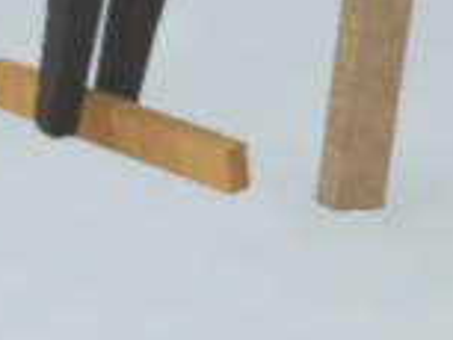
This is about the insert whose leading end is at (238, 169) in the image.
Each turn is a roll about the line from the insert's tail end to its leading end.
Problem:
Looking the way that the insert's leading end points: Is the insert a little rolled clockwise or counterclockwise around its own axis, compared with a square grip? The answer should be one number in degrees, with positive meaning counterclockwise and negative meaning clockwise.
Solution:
-16

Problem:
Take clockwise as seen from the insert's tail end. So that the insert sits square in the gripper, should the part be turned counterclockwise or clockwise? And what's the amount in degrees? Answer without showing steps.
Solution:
16° counterclockwise

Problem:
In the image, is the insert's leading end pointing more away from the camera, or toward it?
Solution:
Toward

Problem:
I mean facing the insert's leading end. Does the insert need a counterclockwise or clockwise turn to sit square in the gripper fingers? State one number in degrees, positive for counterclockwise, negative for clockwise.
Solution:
-16
